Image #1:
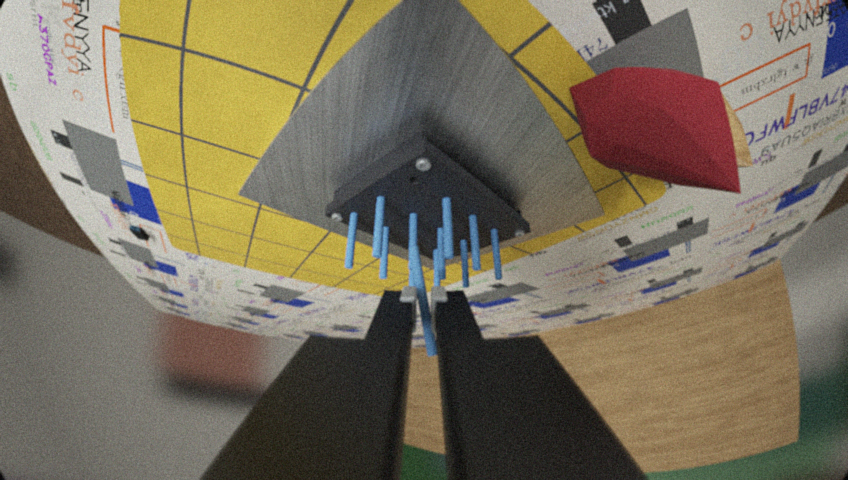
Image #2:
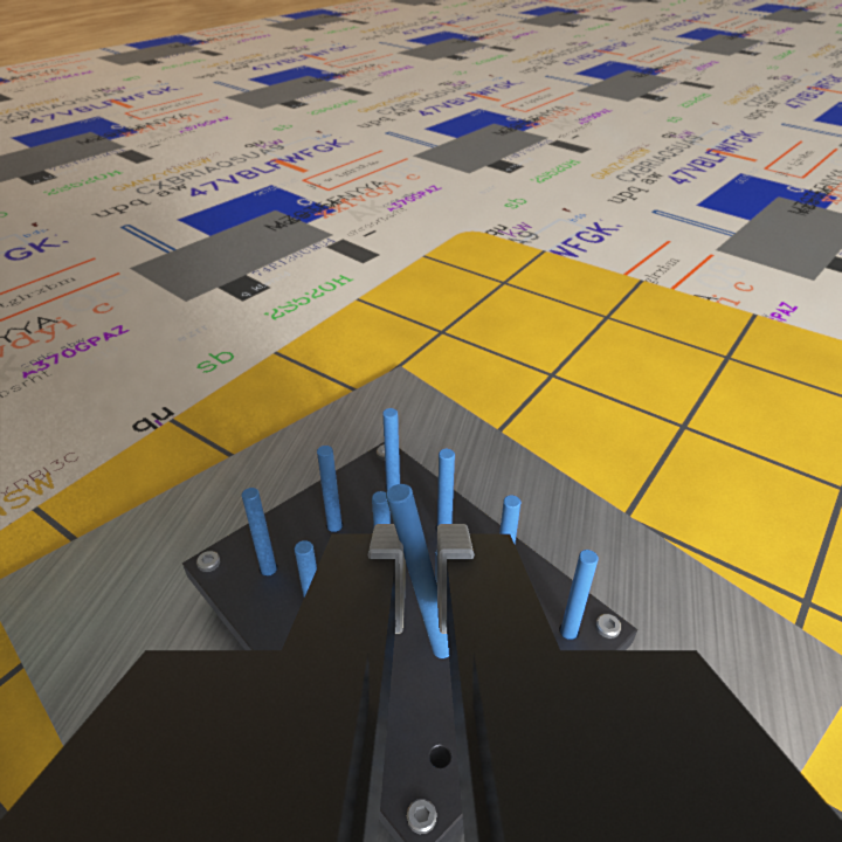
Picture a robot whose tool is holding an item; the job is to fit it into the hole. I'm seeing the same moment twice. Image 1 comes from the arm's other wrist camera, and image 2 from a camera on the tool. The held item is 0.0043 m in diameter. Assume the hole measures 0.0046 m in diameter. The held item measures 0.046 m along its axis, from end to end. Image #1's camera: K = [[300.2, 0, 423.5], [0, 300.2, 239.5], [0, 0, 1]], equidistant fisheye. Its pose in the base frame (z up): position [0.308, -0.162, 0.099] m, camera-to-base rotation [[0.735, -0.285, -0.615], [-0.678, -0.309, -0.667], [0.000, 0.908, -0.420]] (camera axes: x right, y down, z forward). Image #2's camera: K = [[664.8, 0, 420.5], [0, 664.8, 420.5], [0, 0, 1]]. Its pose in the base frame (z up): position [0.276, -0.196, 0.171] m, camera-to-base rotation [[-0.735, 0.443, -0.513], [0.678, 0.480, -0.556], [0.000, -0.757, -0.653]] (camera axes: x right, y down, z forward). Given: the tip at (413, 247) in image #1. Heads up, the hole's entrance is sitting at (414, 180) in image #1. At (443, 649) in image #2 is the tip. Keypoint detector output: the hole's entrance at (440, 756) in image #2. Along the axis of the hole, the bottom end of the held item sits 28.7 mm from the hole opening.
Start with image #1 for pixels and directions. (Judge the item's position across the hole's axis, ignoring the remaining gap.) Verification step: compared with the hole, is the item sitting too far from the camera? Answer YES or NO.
YES

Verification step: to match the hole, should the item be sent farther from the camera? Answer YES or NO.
NO

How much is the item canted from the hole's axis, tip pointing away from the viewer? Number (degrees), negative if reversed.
0

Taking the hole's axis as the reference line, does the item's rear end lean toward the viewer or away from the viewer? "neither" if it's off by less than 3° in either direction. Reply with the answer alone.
neither
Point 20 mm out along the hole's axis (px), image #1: (413, 219)
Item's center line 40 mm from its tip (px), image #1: (430, 339)
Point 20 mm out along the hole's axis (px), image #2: (442, 713)
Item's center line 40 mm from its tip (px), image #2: (406, 519)
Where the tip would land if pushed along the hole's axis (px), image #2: (440, 715)
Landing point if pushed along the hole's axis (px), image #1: (414, 191)
